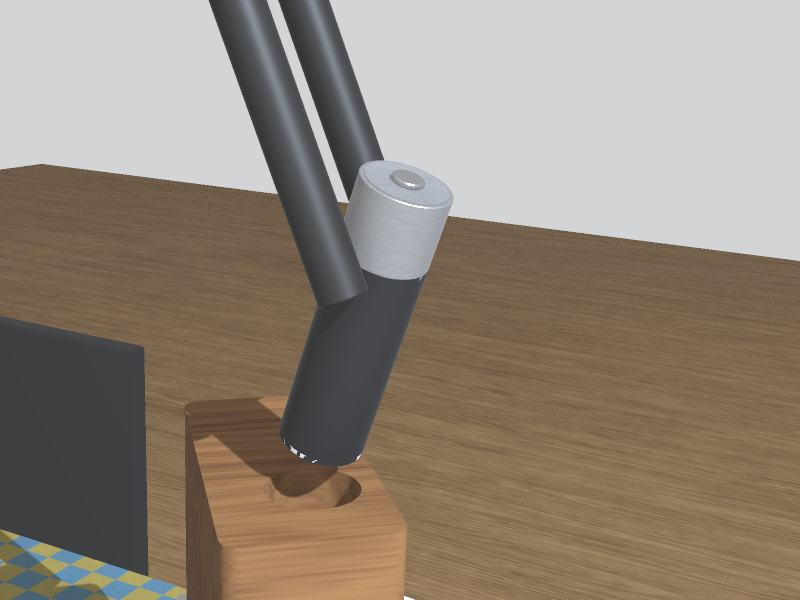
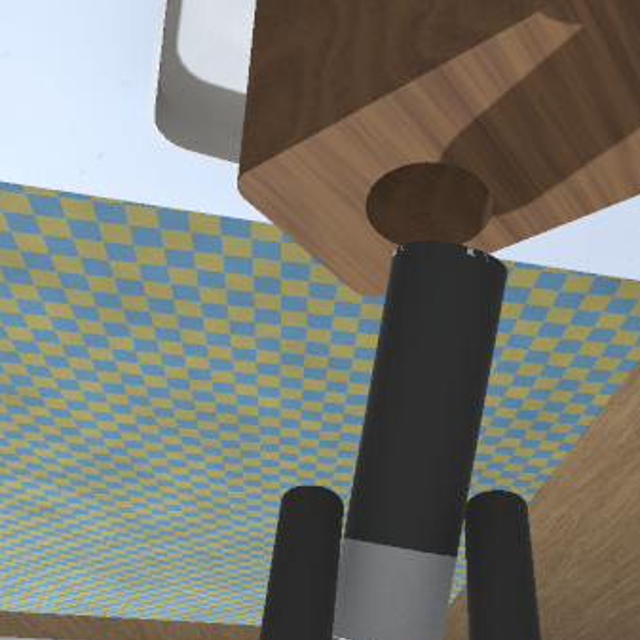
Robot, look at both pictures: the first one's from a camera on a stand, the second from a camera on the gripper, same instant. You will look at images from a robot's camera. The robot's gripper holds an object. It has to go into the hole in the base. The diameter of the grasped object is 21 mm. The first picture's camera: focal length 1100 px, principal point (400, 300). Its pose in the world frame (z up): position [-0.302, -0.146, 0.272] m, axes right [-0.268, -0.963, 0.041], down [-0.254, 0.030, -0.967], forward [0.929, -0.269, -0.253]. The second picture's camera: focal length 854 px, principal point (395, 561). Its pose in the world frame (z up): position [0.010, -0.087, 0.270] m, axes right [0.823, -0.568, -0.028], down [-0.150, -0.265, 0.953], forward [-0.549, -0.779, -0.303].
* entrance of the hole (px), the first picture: (312, 488)
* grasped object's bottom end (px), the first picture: (321, 438)
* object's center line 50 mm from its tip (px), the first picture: (380, 262)
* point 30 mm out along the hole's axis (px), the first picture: (315, 369)
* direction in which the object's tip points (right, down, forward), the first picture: [-0.29, 0.83, 0.47]
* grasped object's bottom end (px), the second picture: (450, 262)
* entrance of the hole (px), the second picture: (429, 209)
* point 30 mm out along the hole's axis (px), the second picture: (426, 352)
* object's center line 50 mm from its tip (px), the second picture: (402, 535)
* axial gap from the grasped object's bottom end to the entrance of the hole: 11.2 mm
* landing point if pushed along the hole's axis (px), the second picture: (451, 210)
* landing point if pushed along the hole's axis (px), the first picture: (320, 481)
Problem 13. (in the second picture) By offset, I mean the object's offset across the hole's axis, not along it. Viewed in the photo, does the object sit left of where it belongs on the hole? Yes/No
No
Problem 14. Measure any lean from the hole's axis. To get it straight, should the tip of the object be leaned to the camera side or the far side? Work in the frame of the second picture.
Lean it 19° to the far side.
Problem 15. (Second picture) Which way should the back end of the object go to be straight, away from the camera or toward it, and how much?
Toward the camera, 19 degrees.
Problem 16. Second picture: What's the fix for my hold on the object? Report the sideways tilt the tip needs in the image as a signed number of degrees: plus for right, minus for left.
-9°
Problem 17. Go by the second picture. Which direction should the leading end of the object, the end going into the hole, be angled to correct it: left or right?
left
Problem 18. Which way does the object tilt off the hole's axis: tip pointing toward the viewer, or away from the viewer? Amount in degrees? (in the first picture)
away, 16 deg
